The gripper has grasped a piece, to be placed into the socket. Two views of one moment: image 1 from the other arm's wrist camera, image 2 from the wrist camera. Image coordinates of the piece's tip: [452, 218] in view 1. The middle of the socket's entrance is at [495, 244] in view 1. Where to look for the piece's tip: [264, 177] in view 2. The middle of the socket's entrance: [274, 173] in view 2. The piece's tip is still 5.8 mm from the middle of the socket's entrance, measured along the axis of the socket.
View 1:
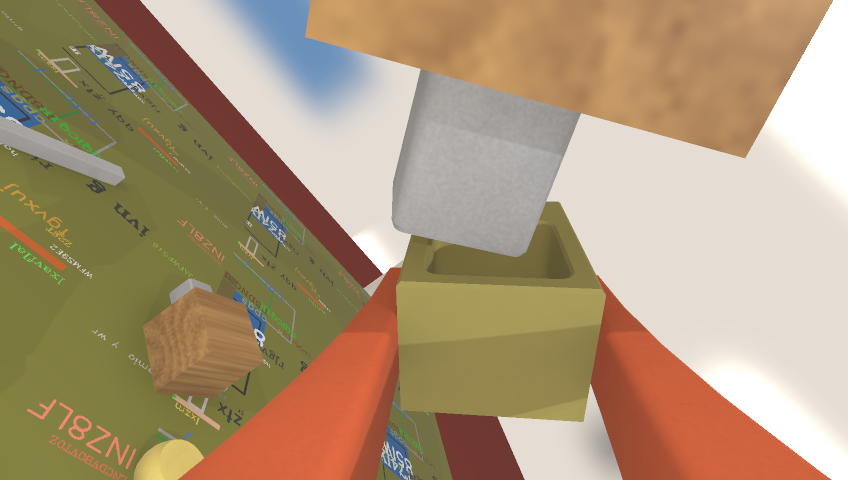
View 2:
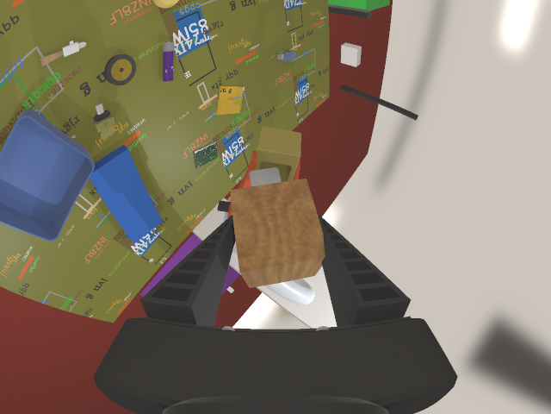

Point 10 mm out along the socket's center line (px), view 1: [497, 198]
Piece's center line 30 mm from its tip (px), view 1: [499, 66]
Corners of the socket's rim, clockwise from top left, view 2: [261, 161], [291, 166], [286, 183], [258, 179]
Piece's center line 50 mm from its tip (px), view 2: [274, 227]
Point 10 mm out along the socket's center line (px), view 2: [273, 181]
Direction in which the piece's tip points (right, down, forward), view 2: [-0.18, -0.86, 0.48]
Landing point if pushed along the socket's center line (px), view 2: [264, 172]
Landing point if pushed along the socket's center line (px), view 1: [451, 244]
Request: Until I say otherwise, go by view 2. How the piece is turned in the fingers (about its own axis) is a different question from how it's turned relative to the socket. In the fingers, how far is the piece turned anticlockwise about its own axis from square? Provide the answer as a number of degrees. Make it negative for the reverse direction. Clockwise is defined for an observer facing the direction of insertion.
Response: 0
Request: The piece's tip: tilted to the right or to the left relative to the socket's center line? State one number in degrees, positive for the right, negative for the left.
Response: -15
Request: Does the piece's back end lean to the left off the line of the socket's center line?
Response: No
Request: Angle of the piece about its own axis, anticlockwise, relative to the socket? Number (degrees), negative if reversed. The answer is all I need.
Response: 8
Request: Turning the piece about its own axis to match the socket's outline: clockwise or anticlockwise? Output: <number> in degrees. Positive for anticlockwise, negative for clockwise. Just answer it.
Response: -8
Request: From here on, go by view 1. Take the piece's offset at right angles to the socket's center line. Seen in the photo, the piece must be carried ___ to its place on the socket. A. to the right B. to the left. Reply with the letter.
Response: A
